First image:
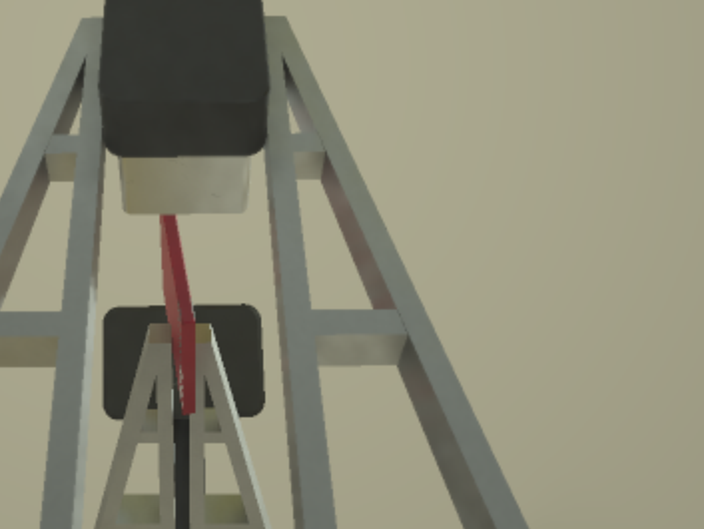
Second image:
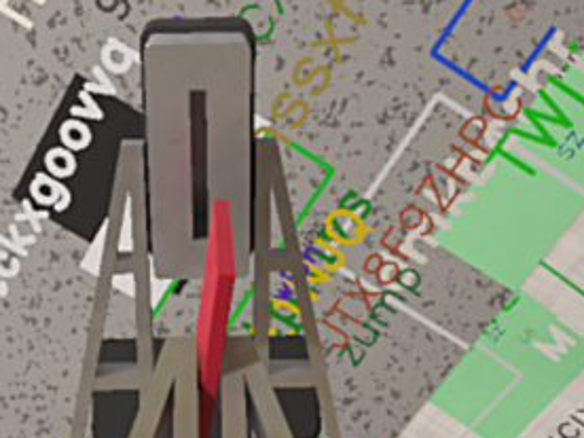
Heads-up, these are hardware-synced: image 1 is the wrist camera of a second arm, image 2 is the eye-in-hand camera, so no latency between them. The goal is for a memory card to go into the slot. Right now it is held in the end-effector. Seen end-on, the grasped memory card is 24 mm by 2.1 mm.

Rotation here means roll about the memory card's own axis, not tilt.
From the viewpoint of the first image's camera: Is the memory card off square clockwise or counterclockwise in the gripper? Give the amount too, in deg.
counterclockwise, 9 degrees
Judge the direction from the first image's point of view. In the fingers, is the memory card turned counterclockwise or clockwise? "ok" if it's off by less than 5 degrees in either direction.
counterclockwise
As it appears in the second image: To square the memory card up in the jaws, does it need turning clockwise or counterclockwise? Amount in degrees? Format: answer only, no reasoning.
counterclockwise, 9 degrees
